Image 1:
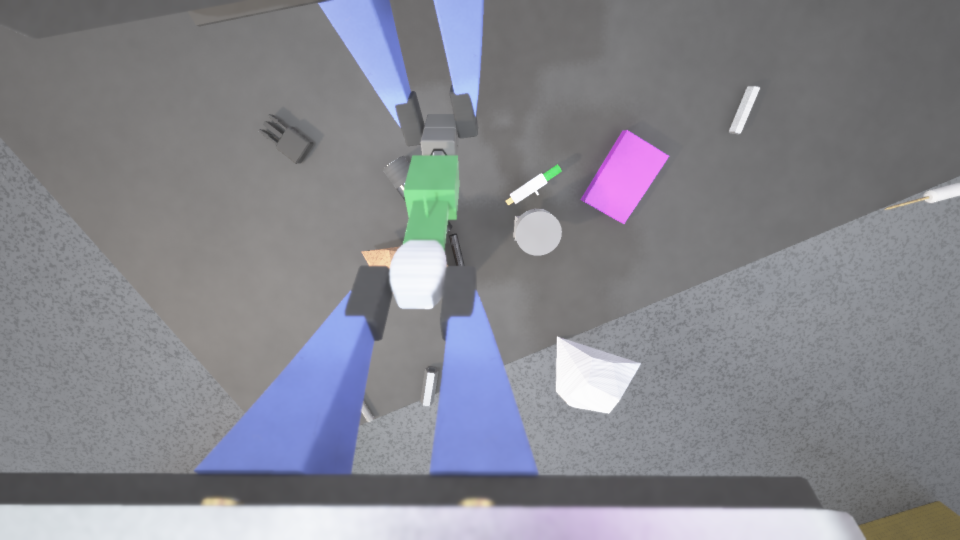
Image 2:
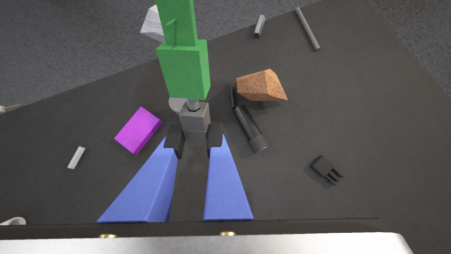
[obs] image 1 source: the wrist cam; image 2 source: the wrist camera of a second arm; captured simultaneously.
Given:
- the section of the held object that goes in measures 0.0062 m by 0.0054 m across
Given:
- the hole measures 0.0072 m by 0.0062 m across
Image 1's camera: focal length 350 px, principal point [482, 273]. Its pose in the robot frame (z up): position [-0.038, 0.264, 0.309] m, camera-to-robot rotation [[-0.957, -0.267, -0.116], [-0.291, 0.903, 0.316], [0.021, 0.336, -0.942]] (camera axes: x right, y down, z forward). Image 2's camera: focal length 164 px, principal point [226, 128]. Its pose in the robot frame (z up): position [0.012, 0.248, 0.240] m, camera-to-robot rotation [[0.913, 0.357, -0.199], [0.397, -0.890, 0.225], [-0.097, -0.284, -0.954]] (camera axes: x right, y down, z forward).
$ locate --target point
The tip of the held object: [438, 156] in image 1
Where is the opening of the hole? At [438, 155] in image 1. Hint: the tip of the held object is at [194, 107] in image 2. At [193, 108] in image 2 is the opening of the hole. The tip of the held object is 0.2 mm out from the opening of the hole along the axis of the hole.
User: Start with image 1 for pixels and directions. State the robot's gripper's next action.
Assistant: It's lined up and straight, so guide it straight in.
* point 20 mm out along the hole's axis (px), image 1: [434, 184]
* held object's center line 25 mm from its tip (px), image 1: [432, 194]
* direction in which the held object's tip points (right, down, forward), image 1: [0.00, -0.75, 0.67]
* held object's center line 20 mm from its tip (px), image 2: [187, 71]
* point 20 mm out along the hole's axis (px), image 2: [187, 72]
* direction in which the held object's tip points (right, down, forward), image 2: [0.01, 0.71, 0.71]
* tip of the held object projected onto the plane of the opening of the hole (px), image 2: [194, 107]
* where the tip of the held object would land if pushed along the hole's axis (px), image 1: [439, 156]
